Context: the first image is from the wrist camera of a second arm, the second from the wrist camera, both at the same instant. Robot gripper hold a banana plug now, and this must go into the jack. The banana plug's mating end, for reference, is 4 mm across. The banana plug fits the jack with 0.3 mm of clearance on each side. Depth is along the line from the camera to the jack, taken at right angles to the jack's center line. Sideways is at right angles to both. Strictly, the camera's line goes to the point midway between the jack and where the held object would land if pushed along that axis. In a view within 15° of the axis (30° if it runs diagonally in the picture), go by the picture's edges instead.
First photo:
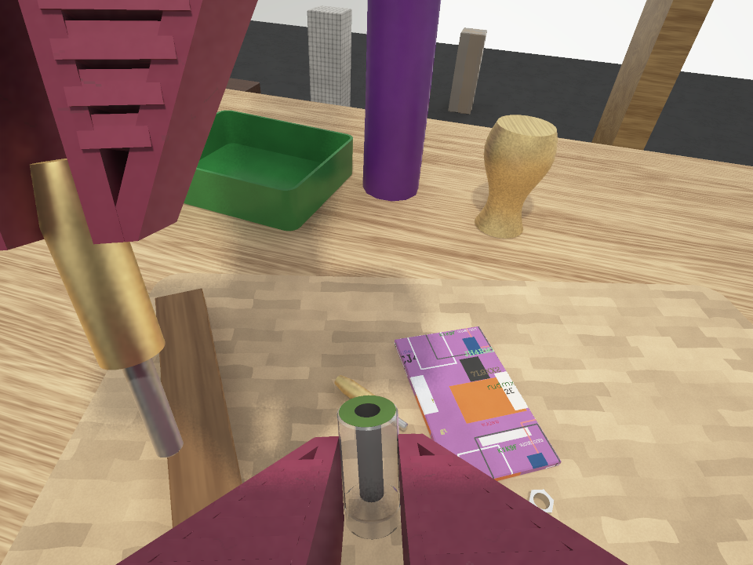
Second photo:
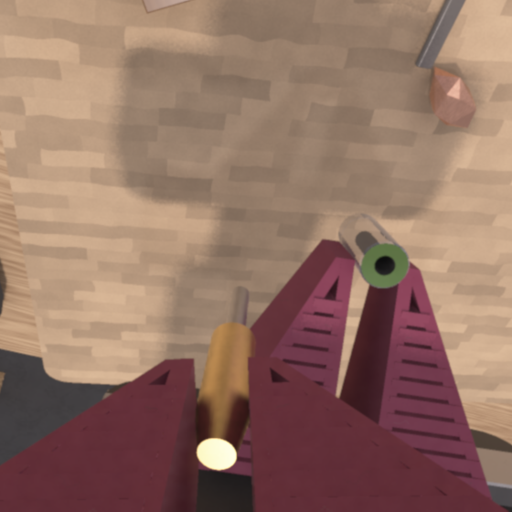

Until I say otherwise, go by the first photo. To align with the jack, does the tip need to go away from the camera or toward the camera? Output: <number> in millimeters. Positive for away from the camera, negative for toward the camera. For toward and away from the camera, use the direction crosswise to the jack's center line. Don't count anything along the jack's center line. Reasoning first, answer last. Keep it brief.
The first photo: tip at (171, 450), jack at (367, 410)
The second photo: tip at (240, 292), jack at (384, 265)
Let g be the gap along the axis, d the offset away from the first photo's camera, and s the offset to the right in the first photo
s ≈ -32.3 mm
In the first photo it looks -4.2 mm out along the axis: 0.85 g + 0.51 d + 0.12 s = -4.2
In the second photo it looks -13.1 mm out along the axis: 0.45 g - 0.77 d + 0.46 s = -13.1
Solving: g = 0.7 mm, d = -1.9 mm
=> 1.9
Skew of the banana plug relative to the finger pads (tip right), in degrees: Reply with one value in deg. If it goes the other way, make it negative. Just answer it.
5
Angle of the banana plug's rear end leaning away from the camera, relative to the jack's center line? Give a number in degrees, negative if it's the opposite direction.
-6
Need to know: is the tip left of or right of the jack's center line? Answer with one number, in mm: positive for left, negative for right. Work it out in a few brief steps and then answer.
Tip at (171, 450), jack at (367, 410)
Gap along the axis ≈ 0.9 mm
Pushed straight in, it lands at (172, 455)
Its miss has a component of 199.0 px left
Scale that way ≈ 6.16 px/mm
Offset = 199.0 / 6.16 = 32.3 mm
=> 32.3
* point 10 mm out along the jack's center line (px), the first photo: (364, 359)
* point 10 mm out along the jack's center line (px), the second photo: (399, 283)
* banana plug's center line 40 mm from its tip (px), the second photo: (219, 431)
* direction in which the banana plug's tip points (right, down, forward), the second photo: [0.12, -0.32, 0.94]
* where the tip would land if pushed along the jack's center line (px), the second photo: (240, 291)
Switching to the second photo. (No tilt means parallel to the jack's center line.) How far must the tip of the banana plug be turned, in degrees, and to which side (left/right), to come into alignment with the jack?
7 degrees, left
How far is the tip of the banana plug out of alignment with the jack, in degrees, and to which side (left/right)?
7 degrees, right
